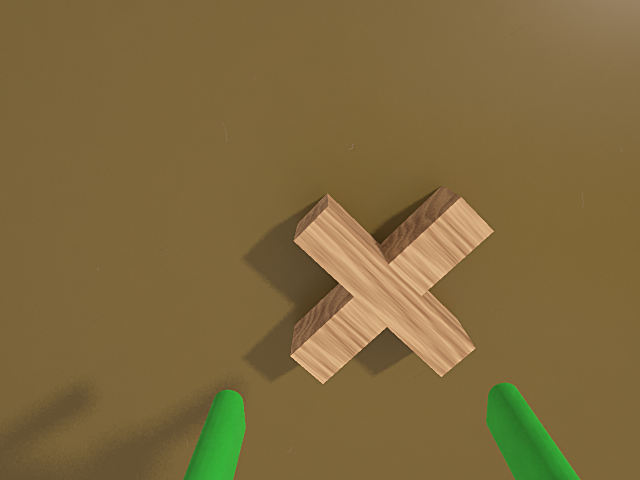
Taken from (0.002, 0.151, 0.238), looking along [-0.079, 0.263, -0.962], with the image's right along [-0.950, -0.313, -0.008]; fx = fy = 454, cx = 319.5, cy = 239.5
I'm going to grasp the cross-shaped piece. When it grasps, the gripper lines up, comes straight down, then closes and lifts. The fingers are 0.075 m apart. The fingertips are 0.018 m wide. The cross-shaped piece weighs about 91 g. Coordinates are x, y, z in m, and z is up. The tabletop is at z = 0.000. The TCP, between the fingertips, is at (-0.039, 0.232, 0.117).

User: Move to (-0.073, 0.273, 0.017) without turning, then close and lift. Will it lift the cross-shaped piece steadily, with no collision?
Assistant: No

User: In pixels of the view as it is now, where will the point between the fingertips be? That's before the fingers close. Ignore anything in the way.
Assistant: (381, 371)

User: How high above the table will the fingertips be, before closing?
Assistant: 0.017 m

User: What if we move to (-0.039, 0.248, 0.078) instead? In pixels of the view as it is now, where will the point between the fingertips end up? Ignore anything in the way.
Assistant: (343, 379)

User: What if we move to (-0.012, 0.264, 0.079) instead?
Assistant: (267, 396)

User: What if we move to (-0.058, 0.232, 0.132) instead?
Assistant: (432, 462)
